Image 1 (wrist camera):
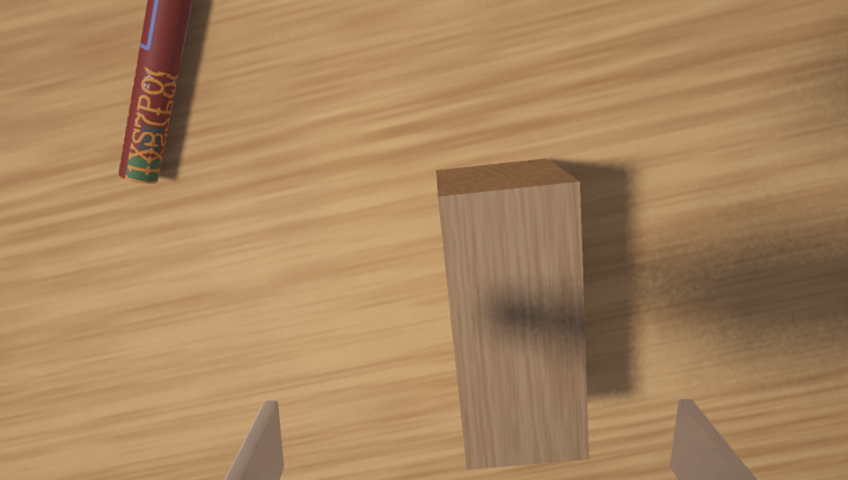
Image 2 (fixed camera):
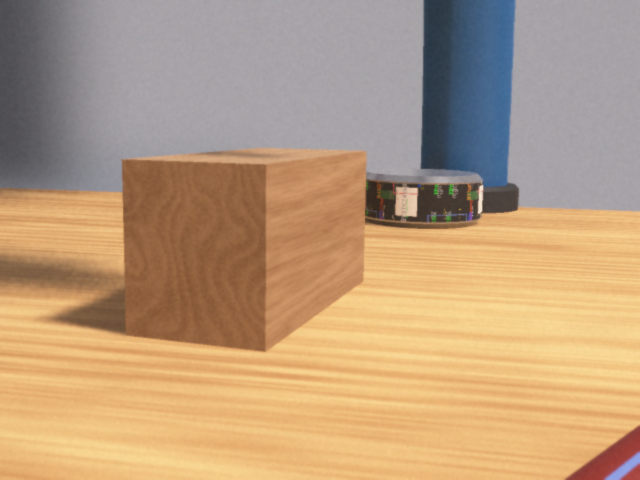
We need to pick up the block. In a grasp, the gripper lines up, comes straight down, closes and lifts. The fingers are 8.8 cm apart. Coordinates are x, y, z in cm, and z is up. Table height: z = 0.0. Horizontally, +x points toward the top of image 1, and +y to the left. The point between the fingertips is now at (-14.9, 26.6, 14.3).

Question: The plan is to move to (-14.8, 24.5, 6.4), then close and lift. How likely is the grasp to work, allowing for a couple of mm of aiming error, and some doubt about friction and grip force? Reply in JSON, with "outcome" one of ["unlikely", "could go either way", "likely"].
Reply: {"outcome": "unlikely"}

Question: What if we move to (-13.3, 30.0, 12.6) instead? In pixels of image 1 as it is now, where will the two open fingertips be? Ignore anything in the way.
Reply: (159, 335) and (514, 333)
